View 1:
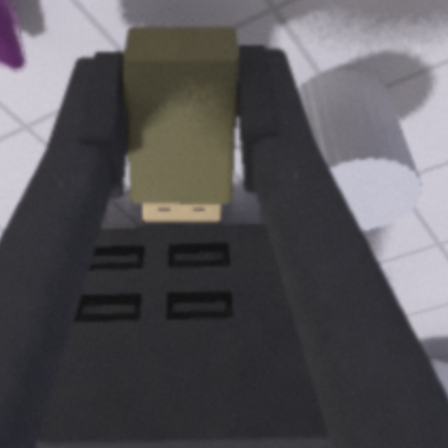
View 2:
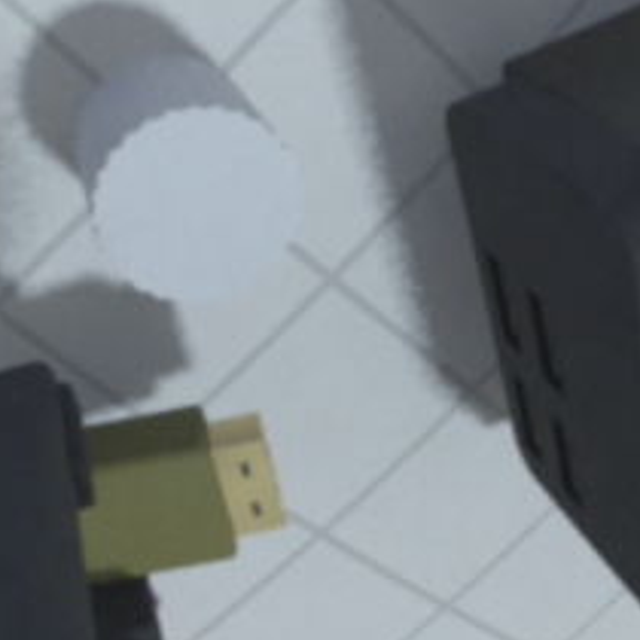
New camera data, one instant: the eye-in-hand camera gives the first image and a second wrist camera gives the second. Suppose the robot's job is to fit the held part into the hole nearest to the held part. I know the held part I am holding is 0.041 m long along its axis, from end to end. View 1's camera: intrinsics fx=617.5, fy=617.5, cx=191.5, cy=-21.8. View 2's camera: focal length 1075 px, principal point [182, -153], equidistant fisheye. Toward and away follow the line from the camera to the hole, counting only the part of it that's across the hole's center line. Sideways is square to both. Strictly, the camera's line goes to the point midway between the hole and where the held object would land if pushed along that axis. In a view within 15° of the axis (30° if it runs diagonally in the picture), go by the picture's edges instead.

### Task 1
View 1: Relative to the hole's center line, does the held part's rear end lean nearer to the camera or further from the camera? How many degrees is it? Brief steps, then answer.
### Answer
Leading end at [181, 208]
30 mm back along its center line: [181, 93]
If it were straight, that would be at [171, 108]
The difference has a component of 15.4 px further from the camera
At about 3.98 px/mm, that's 15.4 / 3.98 = 3.9 mm
Its rear end leans asin(3.9 / 30) = 7° that way, so its leading end points nearer to the camera
Final answer: 7 degrees further
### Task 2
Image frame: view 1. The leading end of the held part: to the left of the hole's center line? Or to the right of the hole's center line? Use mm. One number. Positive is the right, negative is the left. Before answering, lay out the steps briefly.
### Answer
Leading end at [181, 208], hole at [199, 305]
Gap along the axis ≈ 39.0 mm
Pushed straight in, it lands at [191, 305]
Its miss has a component of 7.8 px to the left
Scale that way ≈ 4.09 px/mm
Offset = 7.8 / 4.09 = 1.9 mm
Final answer: -1.9
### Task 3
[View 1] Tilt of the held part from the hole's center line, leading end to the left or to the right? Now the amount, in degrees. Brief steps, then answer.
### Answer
Leading end at [181, 208]
30 mm back along its center line: [181, 93]
If it were straight, that would be at [171, 108]
The difference has a component of 11.1 px to the right
At about 5.45 px/mm, that's 11.1 / 5.45 = 2.0 mm
Its rear end leans asin(2.0 / 30) = 4° that way, so its leading end points to the left
Final answer: 4 degrees left
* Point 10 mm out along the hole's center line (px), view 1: [197, 283]
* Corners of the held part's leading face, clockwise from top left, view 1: [144, 197], [219, 197], [220, 221], [142, 221]
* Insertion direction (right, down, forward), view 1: [0.05, 0.82, 0.57]
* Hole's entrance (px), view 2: [546, 344]
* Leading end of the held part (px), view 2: [274, 469]
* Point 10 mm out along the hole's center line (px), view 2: [479, 374]
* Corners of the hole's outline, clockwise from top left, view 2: [525, 285], [548, 306], [565, 401], [543, 378]
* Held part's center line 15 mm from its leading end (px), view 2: [159, 493]
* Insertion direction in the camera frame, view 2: [0.94, -0.29, 0.15]
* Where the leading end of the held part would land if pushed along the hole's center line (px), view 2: [548, 355]
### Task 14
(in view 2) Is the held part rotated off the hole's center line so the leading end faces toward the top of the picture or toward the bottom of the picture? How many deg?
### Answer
7 degrees down
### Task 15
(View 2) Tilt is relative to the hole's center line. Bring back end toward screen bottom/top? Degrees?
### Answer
Toward screen bottom, 7°
